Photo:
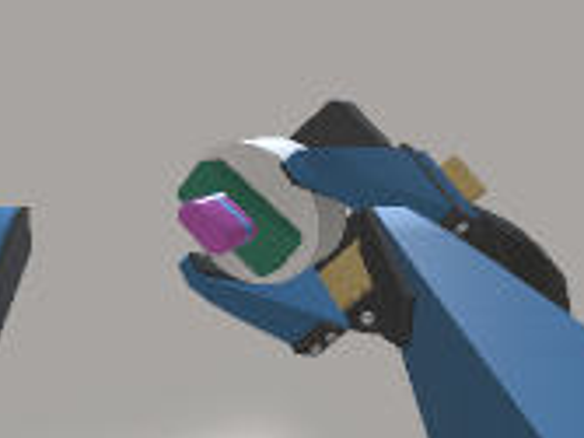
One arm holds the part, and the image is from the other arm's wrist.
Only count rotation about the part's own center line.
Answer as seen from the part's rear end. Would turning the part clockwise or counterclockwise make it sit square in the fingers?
counterclockwise
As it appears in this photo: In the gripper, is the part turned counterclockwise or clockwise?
counterclockwise
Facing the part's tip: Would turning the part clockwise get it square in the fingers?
yes
